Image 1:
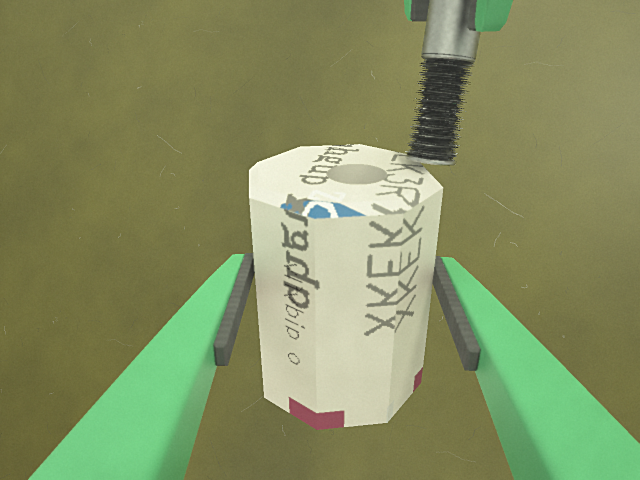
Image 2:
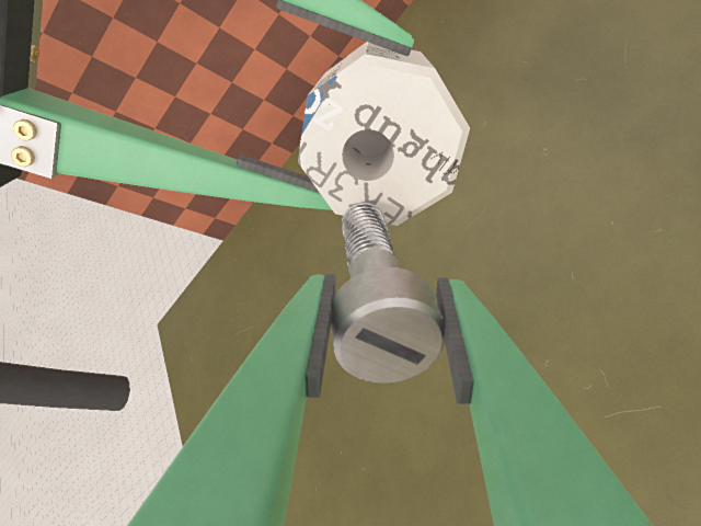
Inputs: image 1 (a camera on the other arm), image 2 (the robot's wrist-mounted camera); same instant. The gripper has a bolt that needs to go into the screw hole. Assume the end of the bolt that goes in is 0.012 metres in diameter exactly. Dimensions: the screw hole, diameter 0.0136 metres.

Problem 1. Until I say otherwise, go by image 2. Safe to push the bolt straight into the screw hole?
No. Swing the bolt's back end 9° left and 9° to the near side, pivoting on its tip. Shift the bolt 17.6 mm to the near side. Then slide it straight in.
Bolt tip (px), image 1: [430, 161]
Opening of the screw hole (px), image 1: [356, 173]
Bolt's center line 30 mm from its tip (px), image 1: [454, 21]
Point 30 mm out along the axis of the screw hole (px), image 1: [360, 28]
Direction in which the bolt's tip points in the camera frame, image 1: [-0.11, 0.95, 0.28]
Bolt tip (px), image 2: [362, 220]
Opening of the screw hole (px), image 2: [368, 155]
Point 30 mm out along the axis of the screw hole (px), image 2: [365, 191]
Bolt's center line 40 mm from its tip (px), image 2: [384, 315]
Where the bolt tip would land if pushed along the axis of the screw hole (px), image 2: [362, 219]
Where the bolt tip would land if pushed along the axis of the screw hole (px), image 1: [429, 167]

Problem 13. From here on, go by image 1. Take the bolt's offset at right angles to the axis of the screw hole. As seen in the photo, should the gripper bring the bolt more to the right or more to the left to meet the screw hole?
It should bring it more to the left.

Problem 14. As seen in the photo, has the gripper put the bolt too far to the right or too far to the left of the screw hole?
It has put it too far to the right.
